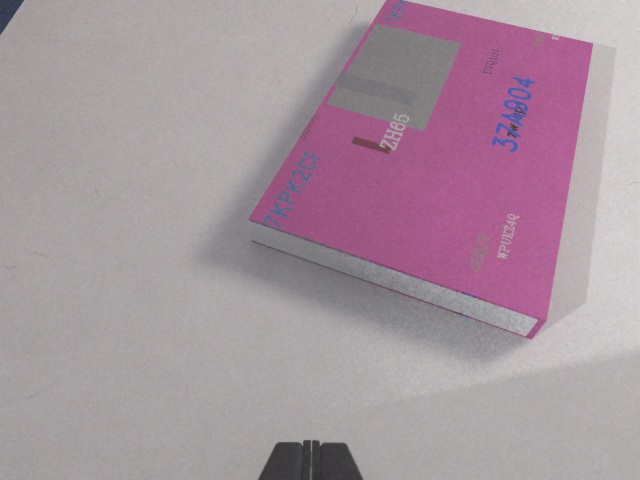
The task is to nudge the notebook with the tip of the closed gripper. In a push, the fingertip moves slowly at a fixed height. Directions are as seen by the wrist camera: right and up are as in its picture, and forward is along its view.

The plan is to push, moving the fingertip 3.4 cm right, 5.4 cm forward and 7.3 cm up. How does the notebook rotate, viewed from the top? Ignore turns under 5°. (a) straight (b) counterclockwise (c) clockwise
a
